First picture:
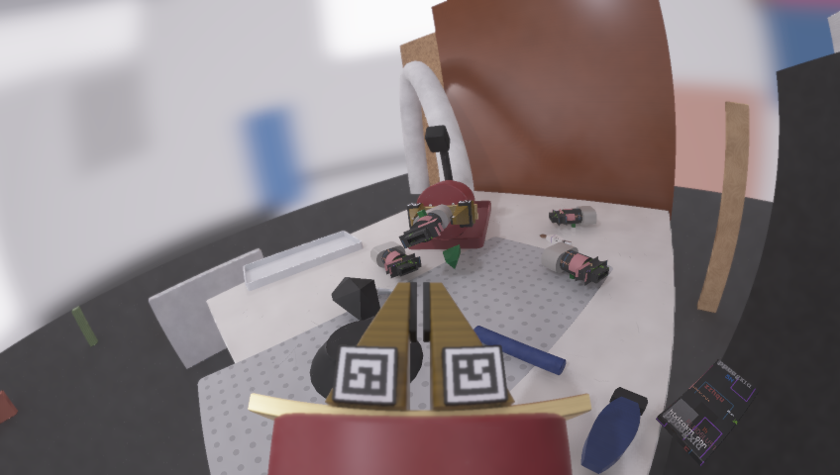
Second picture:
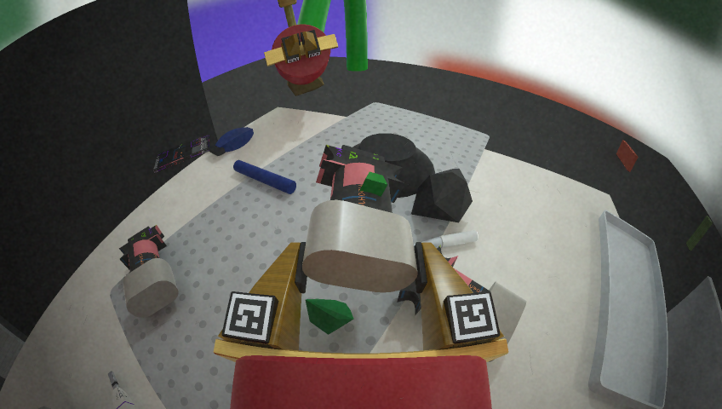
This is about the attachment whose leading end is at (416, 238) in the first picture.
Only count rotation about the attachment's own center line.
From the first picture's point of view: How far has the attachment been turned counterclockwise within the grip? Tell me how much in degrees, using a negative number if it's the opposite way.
19.7
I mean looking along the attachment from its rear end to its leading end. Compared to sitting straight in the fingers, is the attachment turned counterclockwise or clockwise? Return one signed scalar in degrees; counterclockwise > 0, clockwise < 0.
-19.7
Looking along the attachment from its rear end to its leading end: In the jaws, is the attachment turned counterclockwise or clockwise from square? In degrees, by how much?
Clockwise, 19.7°
